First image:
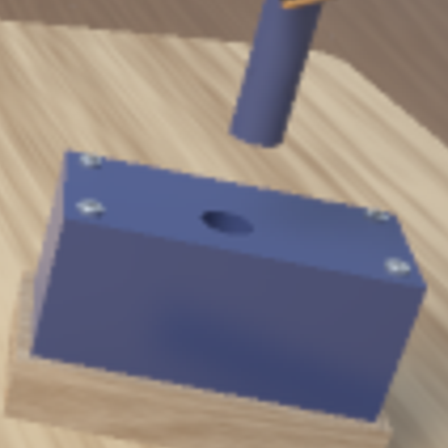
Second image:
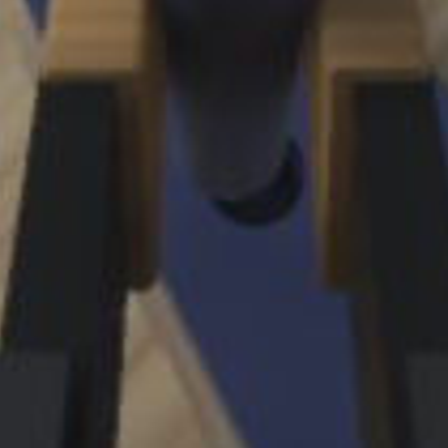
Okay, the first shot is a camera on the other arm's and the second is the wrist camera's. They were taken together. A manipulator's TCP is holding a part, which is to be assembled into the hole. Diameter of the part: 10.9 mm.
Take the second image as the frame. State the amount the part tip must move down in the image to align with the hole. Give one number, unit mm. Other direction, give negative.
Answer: -1

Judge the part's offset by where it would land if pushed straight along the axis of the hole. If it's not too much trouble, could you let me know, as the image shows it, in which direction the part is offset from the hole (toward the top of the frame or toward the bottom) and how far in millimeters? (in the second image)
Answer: Toward the bottom of the frame, 1 mm

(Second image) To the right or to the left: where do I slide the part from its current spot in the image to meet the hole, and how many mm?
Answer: To the right, 3 mm

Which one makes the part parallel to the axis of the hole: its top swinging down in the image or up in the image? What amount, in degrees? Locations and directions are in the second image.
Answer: down, 1°
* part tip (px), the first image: [255, 136]
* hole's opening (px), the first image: [227, 222]
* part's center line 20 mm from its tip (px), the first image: [282, 40]
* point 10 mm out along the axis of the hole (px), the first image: [240, 179]
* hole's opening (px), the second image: [254, 171]
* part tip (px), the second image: [229, 140]
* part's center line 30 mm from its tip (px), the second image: [232, 43]
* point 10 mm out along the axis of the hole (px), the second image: [255, 151]
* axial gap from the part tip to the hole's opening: 21 mm
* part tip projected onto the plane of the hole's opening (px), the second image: [230, 184]
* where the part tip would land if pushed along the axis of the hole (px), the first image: [227, 228]

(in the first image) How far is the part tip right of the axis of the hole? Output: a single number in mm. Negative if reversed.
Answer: 0
